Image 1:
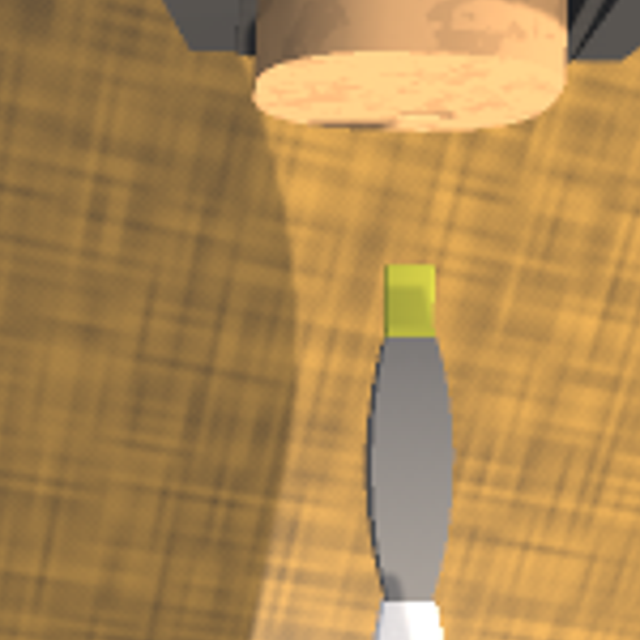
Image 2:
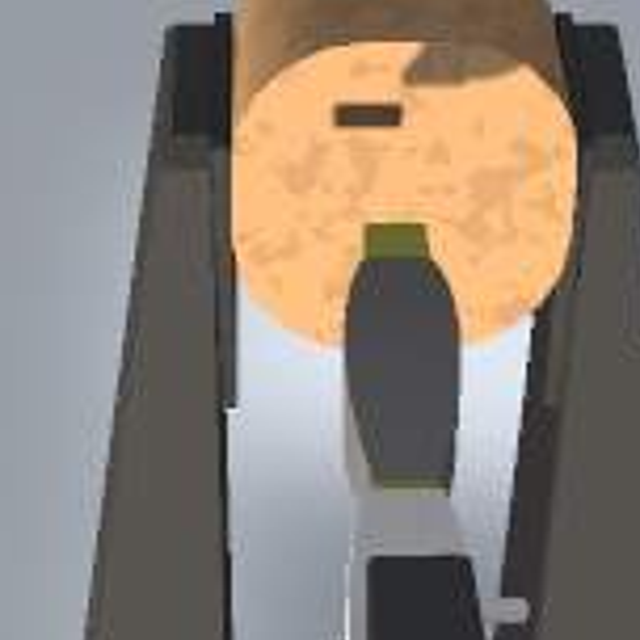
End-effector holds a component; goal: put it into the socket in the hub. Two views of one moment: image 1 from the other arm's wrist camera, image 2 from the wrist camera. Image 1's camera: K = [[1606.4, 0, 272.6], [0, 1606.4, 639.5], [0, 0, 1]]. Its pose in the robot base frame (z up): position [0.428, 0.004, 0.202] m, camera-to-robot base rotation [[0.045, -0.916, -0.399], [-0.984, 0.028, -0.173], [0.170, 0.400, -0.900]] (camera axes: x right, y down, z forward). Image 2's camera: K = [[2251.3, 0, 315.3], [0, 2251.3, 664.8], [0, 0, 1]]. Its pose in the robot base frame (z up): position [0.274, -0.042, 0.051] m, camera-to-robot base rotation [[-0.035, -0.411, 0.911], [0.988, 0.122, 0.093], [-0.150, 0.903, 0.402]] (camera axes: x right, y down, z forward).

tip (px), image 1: (409, 266)
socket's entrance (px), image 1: (427, 116)
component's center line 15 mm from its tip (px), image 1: (408, 461)
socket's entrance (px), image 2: (368, 116)
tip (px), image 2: (395, 230)
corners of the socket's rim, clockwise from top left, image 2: (334, 105), (403, 105), (402, 128), (333, 128)
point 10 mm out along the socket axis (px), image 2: (374, 201)
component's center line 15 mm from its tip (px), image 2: (400, 379)
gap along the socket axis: 1.15 cm
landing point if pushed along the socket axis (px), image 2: (387, 131)
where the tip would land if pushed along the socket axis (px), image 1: (413, 112)
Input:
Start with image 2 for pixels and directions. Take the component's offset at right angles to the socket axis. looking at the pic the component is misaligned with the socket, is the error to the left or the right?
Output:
to the right
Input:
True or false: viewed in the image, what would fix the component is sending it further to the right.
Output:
False
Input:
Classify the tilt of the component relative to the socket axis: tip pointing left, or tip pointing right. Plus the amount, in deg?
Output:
1° right
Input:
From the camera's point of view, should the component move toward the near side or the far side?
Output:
Toward the near side.
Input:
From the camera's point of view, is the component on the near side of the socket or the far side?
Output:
The far side.
